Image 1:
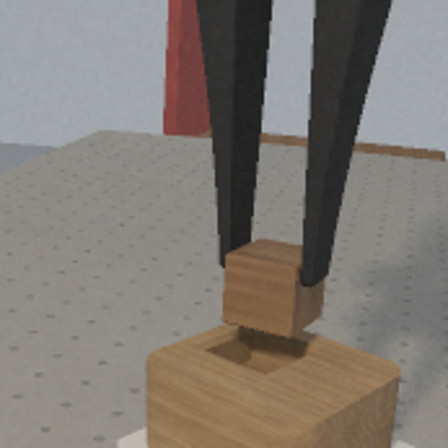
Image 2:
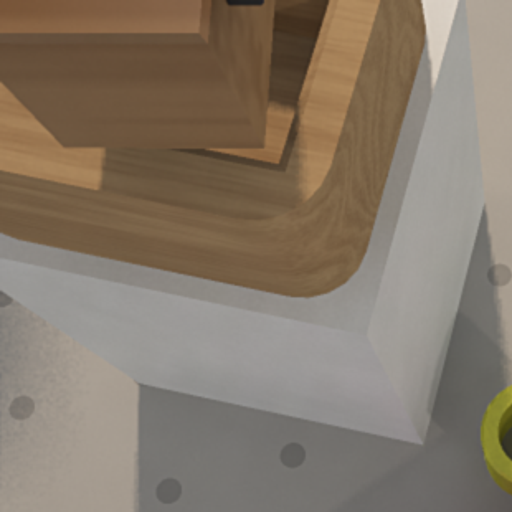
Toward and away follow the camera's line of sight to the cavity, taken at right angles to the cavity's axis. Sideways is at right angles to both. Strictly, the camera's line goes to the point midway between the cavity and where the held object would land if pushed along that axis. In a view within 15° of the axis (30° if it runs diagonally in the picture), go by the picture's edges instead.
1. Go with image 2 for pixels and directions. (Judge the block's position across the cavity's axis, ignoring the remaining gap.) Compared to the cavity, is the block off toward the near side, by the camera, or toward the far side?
Toward the near side, 5.0 mm.
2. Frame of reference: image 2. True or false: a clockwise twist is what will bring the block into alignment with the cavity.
True
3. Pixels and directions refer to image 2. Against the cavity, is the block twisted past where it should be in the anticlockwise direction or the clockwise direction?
anticlockwise
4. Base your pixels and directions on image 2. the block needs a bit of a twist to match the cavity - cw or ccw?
cw
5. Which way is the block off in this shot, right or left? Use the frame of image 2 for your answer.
It's off to the left.
